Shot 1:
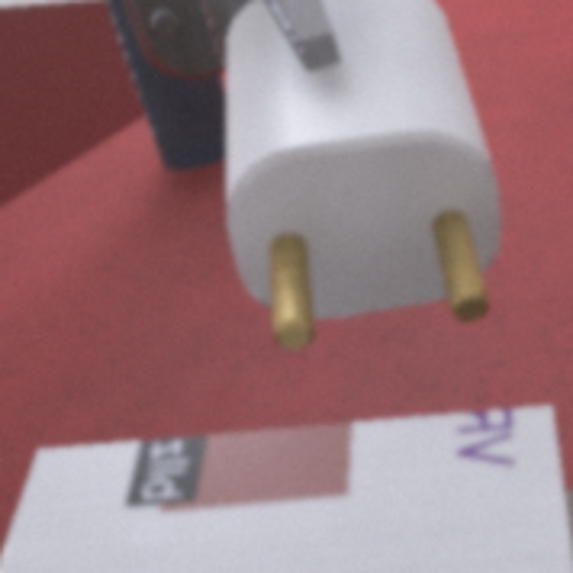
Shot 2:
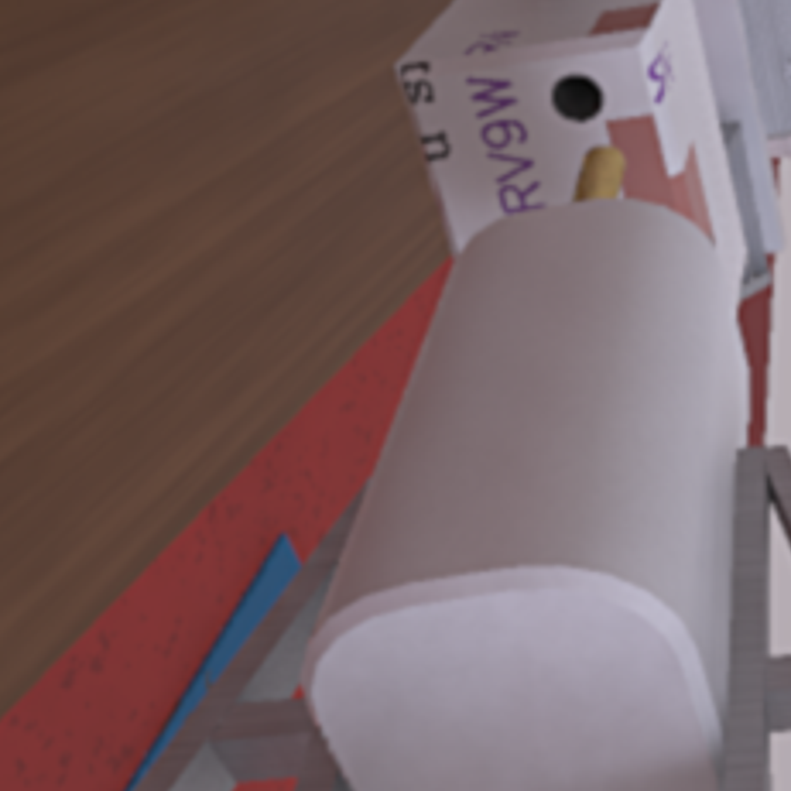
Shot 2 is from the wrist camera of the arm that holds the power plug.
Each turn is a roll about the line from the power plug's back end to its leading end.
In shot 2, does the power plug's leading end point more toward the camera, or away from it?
away
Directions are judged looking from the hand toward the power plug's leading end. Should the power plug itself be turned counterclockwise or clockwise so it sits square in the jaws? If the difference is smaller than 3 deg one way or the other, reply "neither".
clockwise
